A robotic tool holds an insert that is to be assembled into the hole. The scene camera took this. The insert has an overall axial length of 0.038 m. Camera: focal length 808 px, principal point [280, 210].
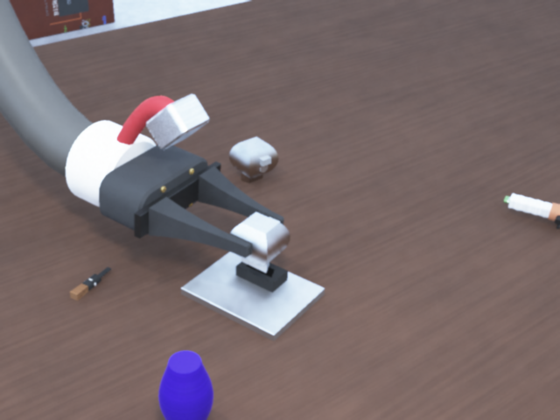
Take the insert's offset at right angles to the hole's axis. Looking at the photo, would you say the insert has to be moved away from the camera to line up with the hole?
Yes
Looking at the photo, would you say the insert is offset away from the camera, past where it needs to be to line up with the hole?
No
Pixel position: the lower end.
[256, 264]
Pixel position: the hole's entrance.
[261, 267]
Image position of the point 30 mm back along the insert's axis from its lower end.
[259, 231]
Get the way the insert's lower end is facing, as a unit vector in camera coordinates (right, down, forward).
[-0.09, 0.83, 0.55]
